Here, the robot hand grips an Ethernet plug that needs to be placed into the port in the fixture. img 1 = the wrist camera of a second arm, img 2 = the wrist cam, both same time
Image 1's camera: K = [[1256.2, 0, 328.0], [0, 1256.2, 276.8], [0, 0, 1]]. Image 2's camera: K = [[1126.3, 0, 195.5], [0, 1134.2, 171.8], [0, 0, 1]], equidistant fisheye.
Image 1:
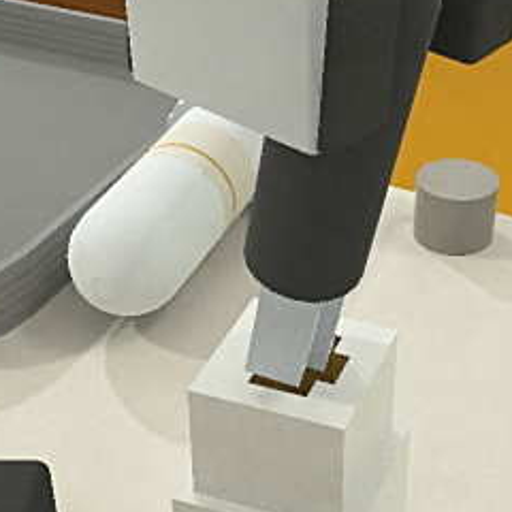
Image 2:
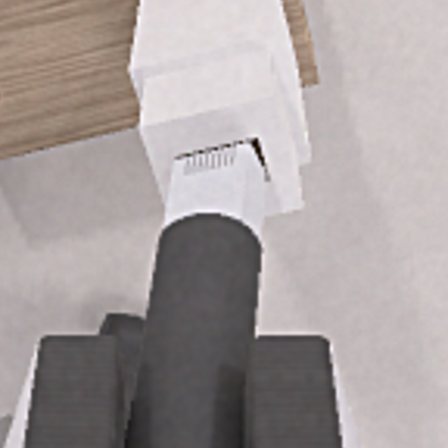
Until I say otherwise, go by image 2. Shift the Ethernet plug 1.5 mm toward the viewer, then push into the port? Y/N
No. That move goes the wrong way. Swing the Ethernet plug's rear end 5 deg to the right and 15 deg toward the viewer, pivoting on its tip. Turn it 8 deg clockwise, as seen from its rear end. Move the Ethernet plug 1.5 mm away from the viewer. Then slide it straight in.
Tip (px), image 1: x=284, y=344
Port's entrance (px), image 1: x=296, y=359
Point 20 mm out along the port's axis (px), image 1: x=296, y=215
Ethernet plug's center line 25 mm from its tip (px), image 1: x=319, y=192
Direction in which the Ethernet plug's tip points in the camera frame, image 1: [-0.17, 0.67, 0.72]
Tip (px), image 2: x=220, y=165
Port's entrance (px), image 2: x=222, y=168
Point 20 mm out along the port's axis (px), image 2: x=223, y=246
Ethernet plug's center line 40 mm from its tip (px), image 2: x=190, y=402
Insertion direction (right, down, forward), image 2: [0.02, -0.51, 0.86]
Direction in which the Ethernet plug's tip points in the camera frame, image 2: [0.10, -0.71, 0.70]
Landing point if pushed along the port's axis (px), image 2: x=220, y=159
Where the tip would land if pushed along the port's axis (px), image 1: x=284, y=355
